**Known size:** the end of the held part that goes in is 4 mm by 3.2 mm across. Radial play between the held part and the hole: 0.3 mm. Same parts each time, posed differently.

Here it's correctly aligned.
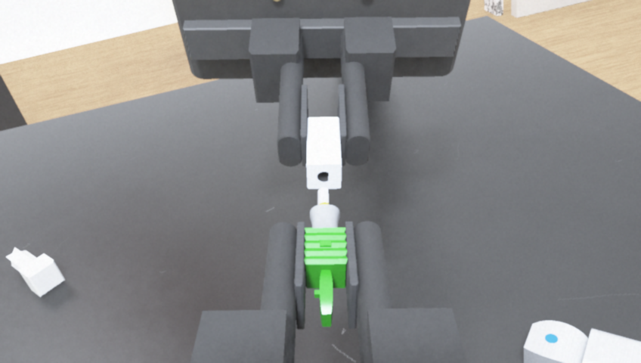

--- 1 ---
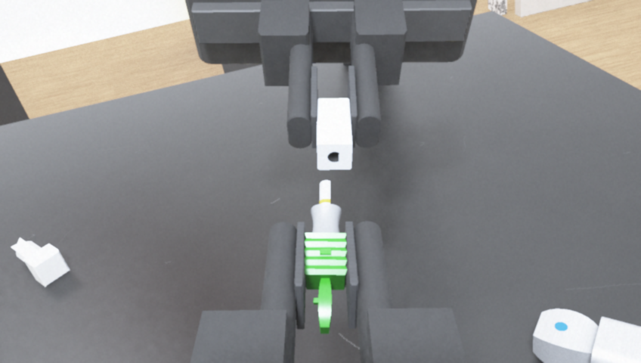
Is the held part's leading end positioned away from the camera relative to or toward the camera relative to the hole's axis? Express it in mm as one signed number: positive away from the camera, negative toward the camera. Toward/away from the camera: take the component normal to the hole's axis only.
+1.3

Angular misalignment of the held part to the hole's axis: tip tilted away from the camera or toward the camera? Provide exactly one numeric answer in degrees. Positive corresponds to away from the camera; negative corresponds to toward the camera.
-13

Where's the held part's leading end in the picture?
(326, 183)

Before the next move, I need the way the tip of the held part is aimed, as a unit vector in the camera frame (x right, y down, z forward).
[0.02, -0.85, 0.53]

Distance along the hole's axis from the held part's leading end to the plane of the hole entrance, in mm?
10.5 mm
